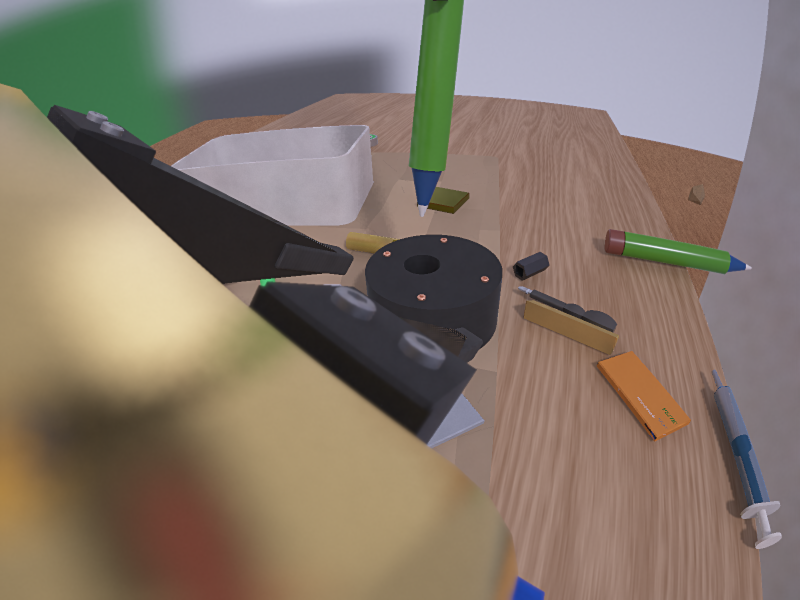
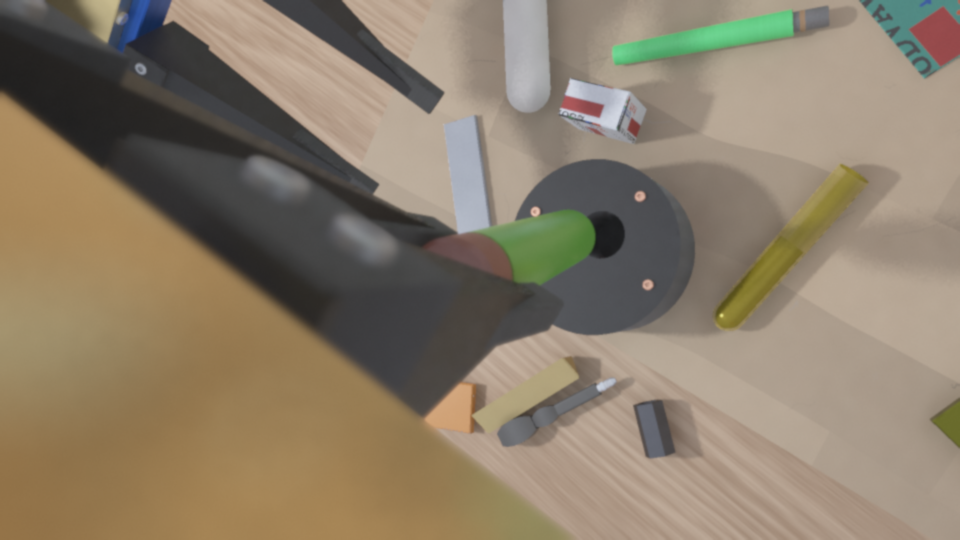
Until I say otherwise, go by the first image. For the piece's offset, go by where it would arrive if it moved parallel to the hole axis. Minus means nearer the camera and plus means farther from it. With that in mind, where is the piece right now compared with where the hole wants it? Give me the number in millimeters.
+1.7 mm
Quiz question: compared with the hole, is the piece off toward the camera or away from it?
Away from it
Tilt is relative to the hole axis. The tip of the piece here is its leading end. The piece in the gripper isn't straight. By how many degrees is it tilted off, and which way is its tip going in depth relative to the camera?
10°, tip toward the camera
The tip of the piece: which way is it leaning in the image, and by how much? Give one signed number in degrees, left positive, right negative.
7°
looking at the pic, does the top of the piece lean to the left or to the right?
right
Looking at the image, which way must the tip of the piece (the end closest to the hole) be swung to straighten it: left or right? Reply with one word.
right
